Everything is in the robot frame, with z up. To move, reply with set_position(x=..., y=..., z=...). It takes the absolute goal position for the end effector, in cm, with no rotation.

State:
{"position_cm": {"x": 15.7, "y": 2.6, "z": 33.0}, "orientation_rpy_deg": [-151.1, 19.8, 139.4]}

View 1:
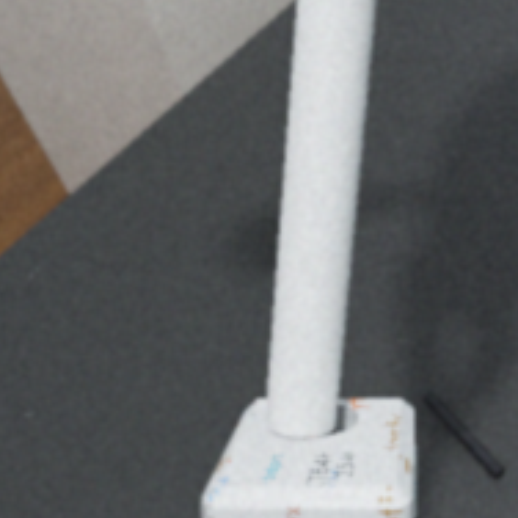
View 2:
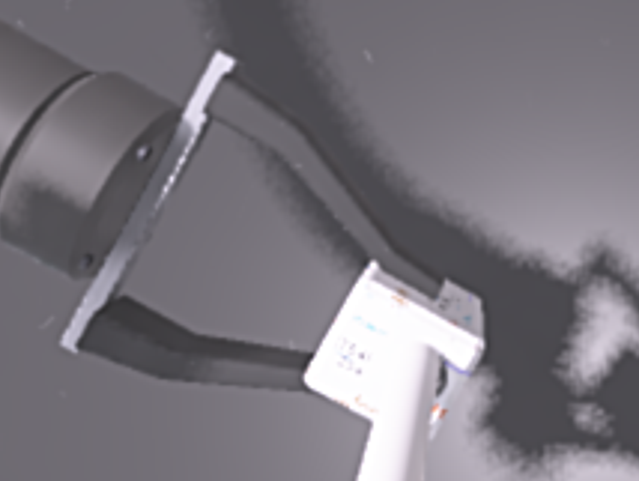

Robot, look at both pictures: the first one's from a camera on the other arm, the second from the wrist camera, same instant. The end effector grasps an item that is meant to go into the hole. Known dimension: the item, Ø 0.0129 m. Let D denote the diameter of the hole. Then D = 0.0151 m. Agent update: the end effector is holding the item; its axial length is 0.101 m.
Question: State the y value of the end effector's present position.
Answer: 2.6
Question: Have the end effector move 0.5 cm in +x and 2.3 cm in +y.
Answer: set_position(x=16.2, y=4.9, z=33.0)
